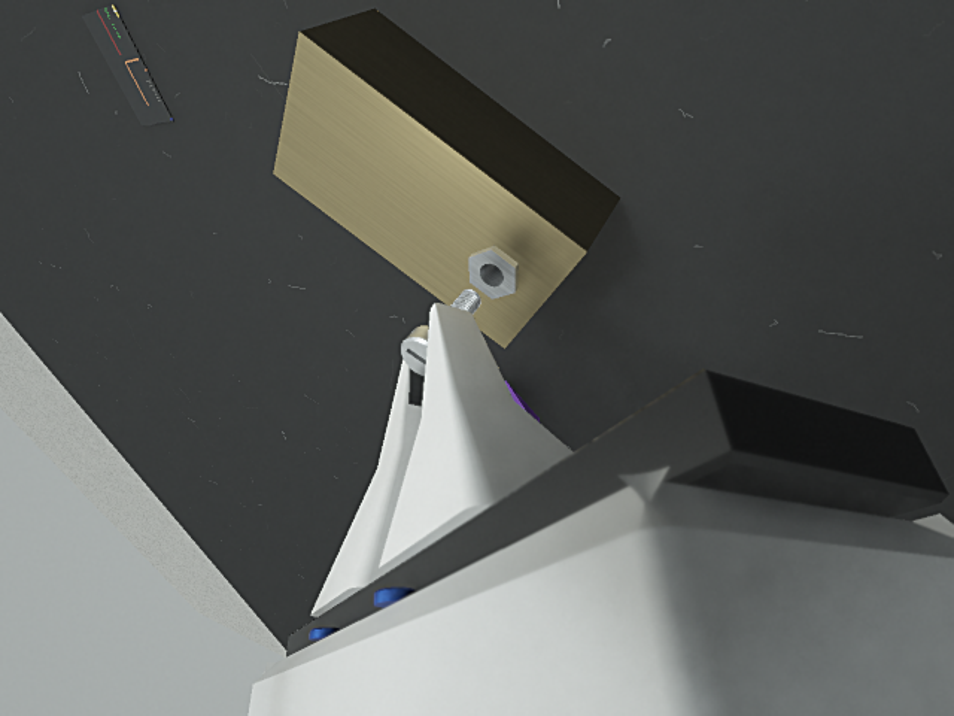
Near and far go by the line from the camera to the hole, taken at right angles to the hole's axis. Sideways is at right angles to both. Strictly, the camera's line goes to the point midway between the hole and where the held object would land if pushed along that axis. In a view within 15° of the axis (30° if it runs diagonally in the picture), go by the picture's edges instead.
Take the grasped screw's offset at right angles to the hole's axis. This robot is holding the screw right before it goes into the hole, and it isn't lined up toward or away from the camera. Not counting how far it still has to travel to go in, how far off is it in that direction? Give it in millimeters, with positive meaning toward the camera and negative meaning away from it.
-5.0 mm

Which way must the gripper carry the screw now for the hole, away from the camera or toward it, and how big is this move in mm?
Toward the camera, 5.0 mm.

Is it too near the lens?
No
